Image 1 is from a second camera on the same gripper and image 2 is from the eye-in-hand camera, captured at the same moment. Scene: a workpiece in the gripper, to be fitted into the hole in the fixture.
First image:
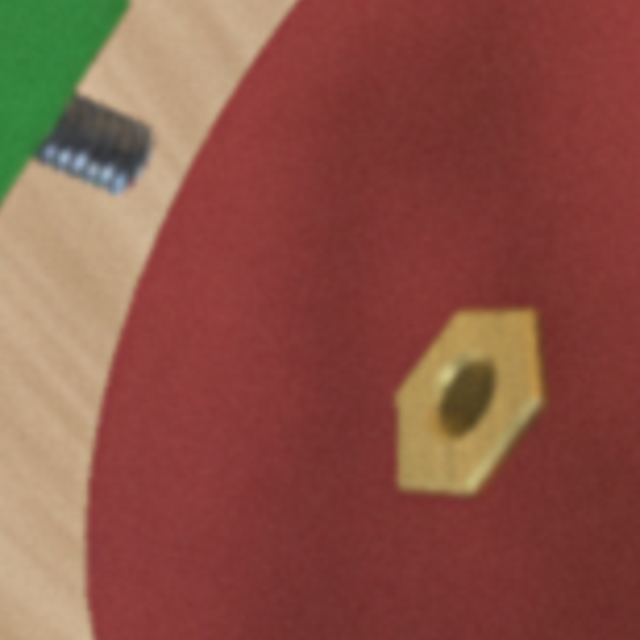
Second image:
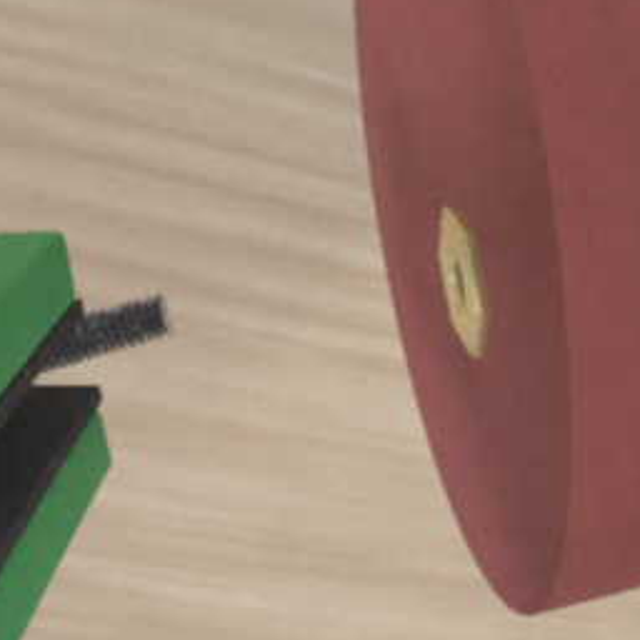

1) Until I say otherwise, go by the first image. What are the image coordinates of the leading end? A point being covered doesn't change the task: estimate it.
(133, 160)
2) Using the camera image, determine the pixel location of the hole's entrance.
(461, 394)
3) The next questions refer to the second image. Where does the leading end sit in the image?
(168, 313)
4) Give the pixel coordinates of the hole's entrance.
(456, 282)
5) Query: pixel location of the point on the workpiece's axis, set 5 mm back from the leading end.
(108, 330)
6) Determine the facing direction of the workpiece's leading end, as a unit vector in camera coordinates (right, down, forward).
[0.93, -0.26, 0.24]
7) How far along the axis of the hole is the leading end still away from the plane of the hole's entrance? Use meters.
0.023 m
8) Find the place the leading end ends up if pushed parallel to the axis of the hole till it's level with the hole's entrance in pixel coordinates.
(443, 262)
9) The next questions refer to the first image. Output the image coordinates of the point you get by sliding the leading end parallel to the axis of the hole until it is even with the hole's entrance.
(458, 336)
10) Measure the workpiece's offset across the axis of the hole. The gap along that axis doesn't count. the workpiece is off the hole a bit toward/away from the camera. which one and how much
away, 3 mm
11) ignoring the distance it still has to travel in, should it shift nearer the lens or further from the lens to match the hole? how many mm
nearer the lens, 3 mm
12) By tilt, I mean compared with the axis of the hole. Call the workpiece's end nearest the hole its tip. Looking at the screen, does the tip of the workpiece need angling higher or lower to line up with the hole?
Lower
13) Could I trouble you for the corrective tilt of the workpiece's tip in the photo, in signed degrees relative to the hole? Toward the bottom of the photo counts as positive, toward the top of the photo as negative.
+4°
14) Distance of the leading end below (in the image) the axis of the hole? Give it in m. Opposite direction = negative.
-0.003
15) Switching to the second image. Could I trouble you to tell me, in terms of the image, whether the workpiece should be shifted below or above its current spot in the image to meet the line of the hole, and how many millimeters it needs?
Below, 2 mm
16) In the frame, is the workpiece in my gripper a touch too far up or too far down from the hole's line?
up
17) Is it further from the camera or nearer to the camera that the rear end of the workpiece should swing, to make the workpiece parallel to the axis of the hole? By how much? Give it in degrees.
1° further
